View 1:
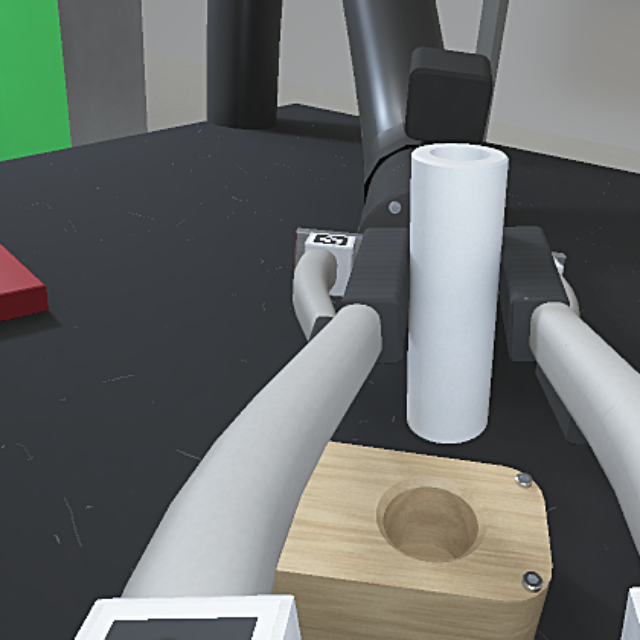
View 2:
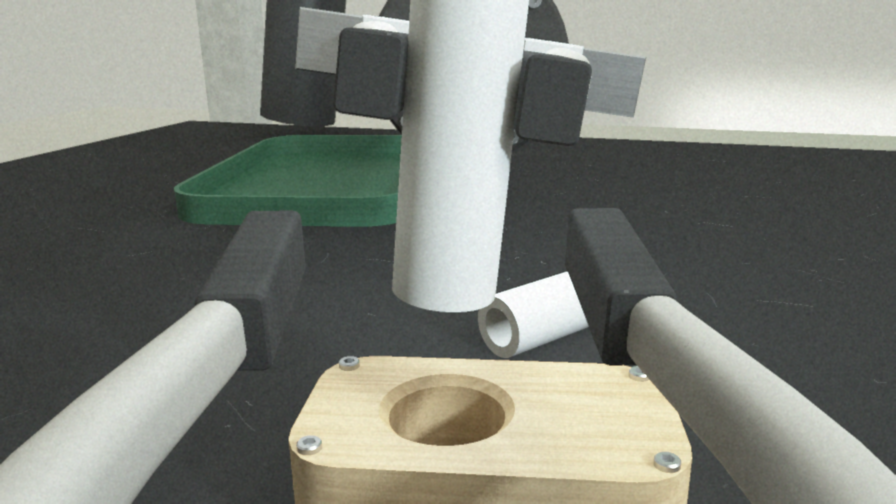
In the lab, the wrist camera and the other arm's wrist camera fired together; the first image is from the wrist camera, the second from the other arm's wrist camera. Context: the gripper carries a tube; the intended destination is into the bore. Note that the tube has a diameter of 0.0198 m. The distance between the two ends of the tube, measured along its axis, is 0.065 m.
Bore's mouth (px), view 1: [432, 515]
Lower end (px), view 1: [447, 416]
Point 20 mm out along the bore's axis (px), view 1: [442, 453]
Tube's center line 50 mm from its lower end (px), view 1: [456, 223]
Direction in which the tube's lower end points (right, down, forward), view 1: [-0.05, 0.92, 0.39]
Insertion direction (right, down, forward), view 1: [-0.15, 0.91, 0.38]
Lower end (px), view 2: [443, 290]
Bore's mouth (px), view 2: [446, 406]
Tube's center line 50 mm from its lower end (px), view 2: [467, 18]
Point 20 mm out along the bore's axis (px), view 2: [445, 319]
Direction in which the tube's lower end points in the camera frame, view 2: [-0.08, 0.94, 0.32]
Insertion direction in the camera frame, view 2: [0.01, 0.95, 0.32]
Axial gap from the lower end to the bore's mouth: 27.9 mm
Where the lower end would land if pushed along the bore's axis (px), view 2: [445, 417]
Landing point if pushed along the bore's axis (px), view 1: [432, 503]
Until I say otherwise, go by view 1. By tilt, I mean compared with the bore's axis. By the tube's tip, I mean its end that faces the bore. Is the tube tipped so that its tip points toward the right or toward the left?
Its tip points toward the right.
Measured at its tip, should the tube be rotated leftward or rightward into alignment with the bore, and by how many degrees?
Leftward, 6°
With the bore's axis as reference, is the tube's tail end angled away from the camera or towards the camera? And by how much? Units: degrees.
Towards, 1 degree
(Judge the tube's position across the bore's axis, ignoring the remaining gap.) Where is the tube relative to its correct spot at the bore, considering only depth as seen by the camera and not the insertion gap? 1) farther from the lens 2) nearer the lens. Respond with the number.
1
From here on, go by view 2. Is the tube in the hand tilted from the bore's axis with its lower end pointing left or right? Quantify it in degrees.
Left, 6 degrees
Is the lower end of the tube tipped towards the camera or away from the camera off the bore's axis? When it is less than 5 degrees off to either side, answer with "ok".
ok
